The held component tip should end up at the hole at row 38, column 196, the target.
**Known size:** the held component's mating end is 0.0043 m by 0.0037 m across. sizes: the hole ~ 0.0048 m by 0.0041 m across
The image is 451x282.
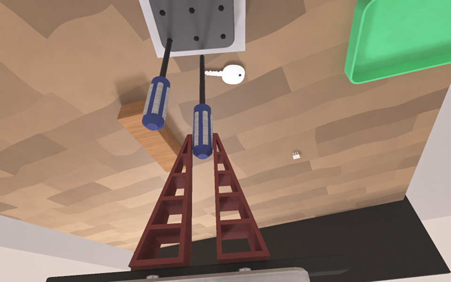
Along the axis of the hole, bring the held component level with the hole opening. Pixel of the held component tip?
[202, 54]

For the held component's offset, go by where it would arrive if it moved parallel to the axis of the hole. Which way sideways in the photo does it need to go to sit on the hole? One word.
left

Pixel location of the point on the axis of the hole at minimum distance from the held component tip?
[196, 40]

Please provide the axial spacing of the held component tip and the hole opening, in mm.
3.3 mm

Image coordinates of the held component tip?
[202, 56]

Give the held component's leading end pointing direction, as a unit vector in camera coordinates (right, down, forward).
[-0.07, -0.82, 0.57]

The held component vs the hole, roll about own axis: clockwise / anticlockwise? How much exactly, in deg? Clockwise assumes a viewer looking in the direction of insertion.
Hard to tell from this view: somewhere between 21° clockwise and 26° anticlockwise. I'd look again from closer, or from another side.

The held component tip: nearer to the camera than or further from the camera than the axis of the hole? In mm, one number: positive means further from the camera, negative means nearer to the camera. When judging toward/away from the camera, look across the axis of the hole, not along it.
13.7

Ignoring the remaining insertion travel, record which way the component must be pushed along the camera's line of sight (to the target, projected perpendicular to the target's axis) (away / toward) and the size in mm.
Toward, 13.7 mm

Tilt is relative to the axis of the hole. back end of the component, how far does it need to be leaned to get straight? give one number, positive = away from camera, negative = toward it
-4°

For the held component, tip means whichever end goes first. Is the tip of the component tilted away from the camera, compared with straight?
No

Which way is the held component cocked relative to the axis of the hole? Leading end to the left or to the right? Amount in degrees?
left, 1°
